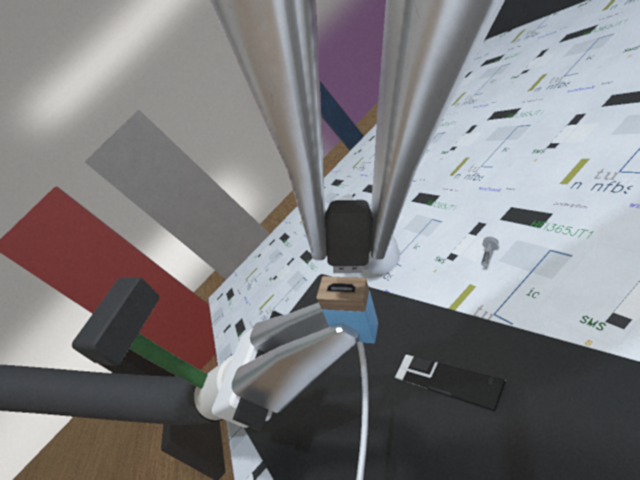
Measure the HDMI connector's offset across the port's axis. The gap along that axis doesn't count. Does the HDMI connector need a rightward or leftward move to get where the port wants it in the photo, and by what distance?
Leftward, 6 mm

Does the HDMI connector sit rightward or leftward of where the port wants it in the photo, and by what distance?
Rightward, 6 mm

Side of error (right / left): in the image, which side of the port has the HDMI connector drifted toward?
Right

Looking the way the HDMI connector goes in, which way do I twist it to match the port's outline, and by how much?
Clockwise, 12°

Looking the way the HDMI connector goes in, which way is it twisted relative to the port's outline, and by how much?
Counterclockwise, 12°

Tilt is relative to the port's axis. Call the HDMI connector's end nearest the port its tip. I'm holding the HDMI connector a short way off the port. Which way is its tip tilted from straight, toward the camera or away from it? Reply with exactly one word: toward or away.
away

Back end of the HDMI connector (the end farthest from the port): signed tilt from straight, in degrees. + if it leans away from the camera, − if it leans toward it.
-8°

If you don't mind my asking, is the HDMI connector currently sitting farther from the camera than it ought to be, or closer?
closer

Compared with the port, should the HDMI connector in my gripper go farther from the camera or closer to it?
It should go farther from the camera.

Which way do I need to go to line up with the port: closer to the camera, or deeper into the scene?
Deeper into the scene.

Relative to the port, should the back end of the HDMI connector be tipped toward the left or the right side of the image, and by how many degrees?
Toward the left side, 10 degrees

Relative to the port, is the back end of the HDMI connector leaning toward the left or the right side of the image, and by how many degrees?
Toward the right side, 10 degrees
